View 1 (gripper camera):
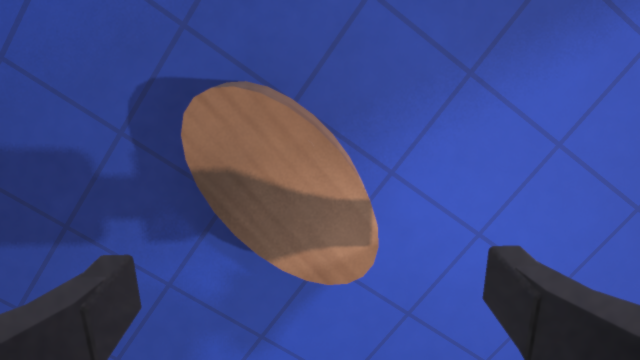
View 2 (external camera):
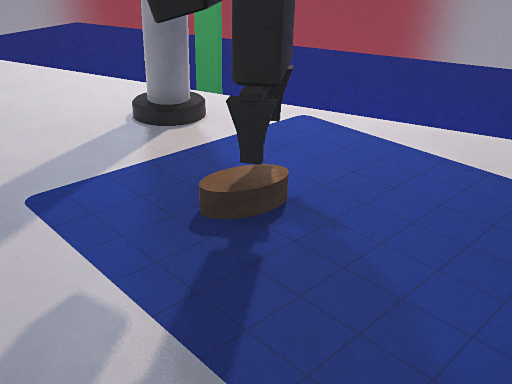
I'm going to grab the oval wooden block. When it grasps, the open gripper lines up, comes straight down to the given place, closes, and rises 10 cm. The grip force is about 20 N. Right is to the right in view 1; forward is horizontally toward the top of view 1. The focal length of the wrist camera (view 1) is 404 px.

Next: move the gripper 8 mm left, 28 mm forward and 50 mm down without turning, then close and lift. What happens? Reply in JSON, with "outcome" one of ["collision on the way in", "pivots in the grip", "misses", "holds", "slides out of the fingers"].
{"outcome": "holds"}
